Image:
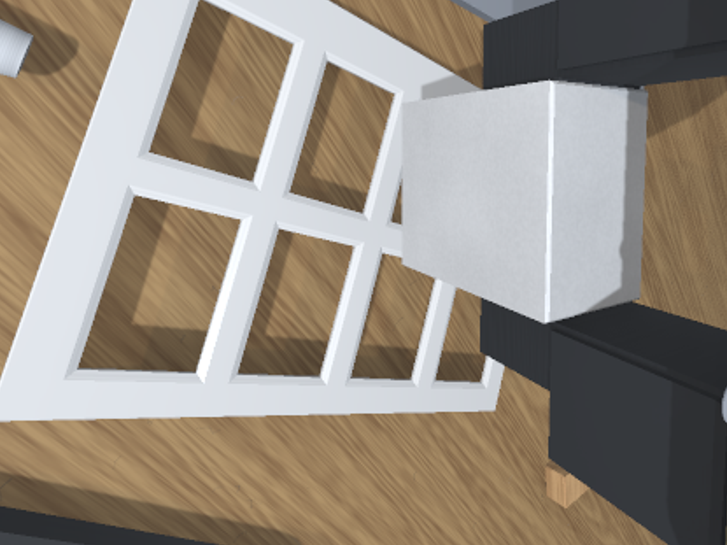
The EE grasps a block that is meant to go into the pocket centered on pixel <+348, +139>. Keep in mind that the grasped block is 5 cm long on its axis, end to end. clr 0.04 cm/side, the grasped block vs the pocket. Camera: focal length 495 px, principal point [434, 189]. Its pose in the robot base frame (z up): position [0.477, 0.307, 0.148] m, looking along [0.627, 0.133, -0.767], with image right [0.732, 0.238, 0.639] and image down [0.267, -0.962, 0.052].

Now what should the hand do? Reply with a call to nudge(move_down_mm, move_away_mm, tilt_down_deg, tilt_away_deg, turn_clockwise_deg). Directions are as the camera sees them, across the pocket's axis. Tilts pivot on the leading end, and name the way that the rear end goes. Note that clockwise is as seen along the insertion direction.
nudge(-11.7, -7.5, -1, 7, 18)

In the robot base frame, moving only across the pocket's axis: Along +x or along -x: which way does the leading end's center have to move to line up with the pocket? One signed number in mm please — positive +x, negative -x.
-10.6

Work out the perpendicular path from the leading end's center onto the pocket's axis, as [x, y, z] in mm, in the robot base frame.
[-10.6, 9.0, 0.0]

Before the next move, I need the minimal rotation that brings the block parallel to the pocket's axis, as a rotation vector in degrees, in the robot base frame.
[-3, 7, 0]

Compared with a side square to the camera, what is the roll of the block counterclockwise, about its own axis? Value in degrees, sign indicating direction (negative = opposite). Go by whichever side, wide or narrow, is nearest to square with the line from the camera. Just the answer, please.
7

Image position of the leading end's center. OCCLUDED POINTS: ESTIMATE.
[443, 182]

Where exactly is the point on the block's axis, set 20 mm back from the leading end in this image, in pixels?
[492, 188]

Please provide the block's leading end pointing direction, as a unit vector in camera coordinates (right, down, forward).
[-0.54, -0.07, 0.84]

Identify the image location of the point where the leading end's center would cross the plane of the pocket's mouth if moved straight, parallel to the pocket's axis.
[369, 178]
